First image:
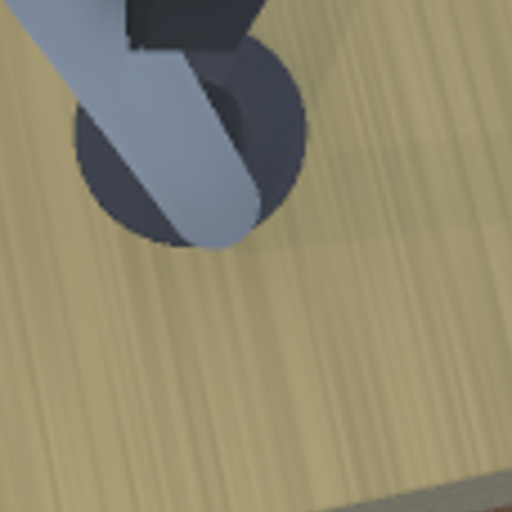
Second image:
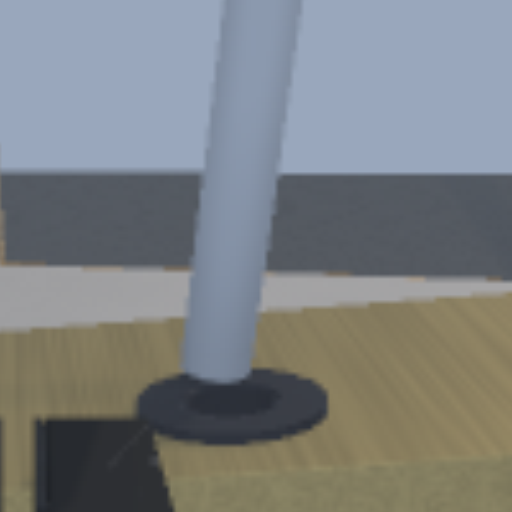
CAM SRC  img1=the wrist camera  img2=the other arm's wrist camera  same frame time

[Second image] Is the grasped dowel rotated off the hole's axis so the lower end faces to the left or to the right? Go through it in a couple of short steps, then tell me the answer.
Lower end at [214, 371]
30 mm back along its center line: [244, 140]
If it were straight, that would be at [210, 138]
The difference has a component of 34.8 px to the right
At about 8.28 px/mm, that's 34.8 / 8.28 = 4.2 mm
Its rear end leans asin(4.2 / 30) = 8° that way, so its lower end points to the left
Answer: Left
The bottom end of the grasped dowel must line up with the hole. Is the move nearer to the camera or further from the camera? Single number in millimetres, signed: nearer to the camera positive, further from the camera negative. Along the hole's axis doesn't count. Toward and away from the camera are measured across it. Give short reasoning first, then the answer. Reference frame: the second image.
The second image: lower end at [214, 371], hole at [230, 398]
The first image: lower end at [215, 206], hole at [190, 129]
Let g be the gap along the axis, d the offset away from the second image's camera, and s the offset to the right in the second image
s ≈ -2.0 mm
In the second image it looks 3.6 mm out along the axis: 0.94 g + 0.34 d = 3.6
In the first image it looks -8.0 mm out along the axis: 0.28 g - 0.96 d + 0.02 s = -8.0
Solving: g = 0.8 mm, d = 8.5 mm
Answer: 8.5
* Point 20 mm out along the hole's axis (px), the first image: [183, 70]
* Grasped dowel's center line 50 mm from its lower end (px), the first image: [115, 52]
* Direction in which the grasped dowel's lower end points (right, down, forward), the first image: [0.26, 0.29, 0.92]
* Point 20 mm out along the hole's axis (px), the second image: [228, 241]
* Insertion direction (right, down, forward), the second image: [0.07, 0.91, 0.41]
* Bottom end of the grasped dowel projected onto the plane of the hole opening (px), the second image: [214, 376]
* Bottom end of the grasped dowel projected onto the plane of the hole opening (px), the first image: [215, 208]
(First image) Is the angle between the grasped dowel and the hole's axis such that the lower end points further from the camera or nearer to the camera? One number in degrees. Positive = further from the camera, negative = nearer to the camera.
-1
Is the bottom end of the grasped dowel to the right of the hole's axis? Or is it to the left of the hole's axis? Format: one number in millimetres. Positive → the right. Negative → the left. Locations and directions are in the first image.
1.9
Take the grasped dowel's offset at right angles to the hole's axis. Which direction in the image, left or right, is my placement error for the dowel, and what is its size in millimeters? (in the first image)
Right, 1.9 mm
